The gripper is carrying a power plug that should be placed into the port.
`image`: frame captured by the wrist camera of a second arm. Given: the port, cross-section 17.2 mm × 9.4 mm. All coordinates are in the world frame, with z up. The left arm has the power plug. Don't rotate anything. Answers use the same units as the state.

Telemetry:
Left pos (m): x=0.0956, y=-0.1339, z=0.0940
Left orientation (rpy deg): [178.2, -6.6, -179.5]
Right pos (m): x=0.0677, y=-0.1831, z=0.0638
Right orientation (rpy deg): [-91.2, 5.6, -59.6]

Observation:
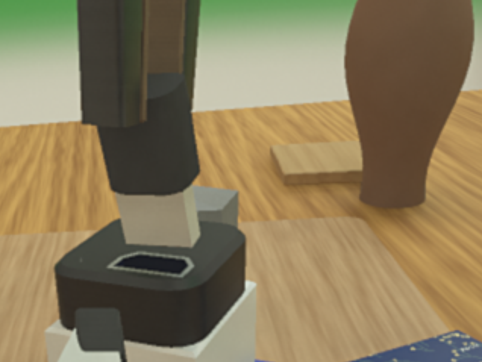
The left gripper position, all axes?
x=0.0956, y=-0.1339, z=0.0940
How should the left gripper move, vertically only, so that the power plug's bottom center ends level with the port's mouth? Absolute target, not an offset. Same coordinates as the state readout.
x=0.0956, y=-0.1339, z=0.0888
